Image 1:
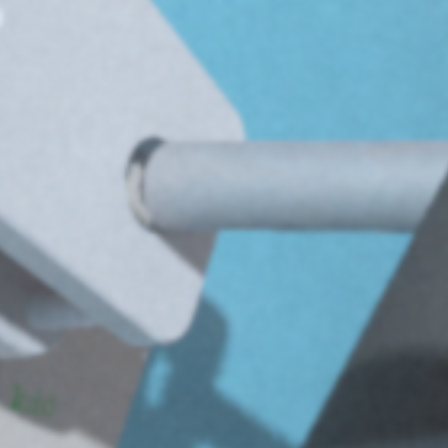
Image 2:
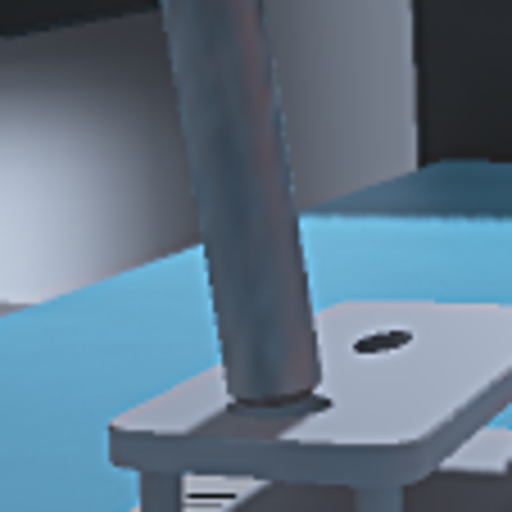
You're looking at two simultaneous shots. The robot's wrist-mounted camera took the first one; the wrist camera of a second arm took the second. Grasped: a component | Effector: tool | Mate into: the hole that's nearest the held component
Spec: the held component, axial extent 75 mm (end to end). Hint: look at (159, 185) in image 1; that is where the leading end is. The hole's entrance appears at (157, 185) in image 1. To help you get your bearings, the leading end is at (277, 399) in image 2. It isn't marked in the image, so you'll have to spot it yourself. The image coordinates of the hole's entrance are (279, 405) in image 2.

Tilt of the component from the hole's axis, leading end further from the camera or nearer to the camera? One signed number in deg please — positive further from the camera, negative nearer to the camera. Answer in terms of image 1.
1

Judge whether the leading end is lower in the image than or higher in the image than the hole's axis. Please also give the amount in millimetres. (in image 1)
0.0 mm

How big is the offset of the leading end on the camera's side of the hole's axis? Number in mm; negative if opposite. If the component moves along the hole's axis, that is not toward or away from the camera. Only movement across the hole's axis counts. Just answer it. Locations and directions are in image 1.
0.5

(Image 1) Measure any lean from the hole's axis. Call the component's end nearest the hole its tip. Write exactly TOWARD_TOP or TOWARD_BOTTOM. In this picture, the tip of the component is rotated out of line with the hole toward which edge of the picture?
TOWARD_TOP

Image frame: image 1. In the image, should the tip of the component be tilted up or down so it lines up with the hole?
down
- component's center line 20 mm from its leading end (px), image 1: (308, 186)
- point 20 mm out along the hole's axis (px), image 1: (306, 167)
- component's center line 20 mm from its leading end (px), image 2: (249, 226)
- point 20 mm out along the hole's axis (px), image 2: (271, 230)
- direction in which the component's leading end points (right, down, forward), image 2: [0.17, 0.95, 0.25]
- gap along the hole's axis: 0.6 mm
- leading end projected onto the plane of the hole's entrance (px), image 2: (277, 404)
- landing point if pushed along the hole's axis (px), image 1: (155, 185)
